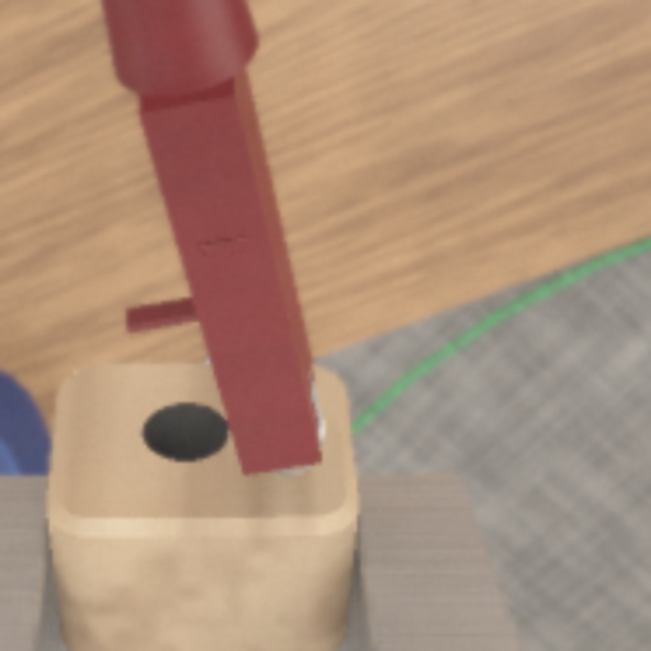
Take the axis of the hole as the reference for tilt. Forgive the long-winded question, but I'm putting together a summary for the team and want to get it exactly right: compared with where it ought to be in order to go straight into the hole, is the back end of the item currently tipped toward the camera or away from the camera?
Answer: Toward
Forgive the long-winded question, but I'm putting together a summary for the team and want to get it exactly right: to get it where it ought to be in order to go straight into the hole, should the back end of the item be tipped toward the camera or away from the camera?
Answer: Away
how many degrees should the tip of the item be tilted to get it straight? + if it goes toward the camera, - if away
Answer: +2.2°
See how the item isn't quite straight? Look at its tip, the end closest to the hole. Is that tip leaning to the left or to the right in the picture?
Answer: Right
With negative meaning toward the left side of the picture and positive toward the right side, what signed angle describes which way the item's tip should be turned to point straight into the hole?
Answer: -12.1°
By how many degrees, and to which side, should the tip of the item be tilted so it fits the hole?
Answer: 12.1° to the left
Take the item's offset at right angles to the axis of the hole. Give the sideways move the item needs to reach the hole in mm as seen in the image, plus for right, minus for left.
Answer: -8.3 mm
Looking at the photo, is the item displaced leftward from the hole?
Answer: No
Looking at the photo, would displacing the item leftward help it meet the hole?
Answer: Yes
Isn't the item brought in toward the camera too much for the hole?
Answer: Yes
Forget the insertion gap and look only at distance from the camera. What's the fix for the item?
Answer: Move it away from the camera.
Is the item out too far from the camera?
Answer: No
